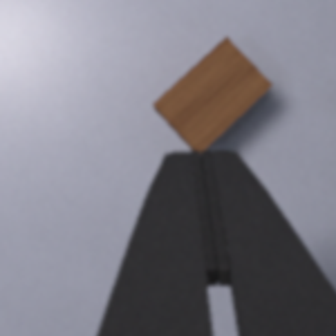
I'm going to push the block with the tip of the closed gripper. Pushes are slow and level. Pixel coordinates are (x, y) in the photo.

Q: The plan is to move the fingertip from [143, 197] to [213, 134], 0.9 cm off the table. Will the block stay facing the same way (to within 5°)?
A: No.
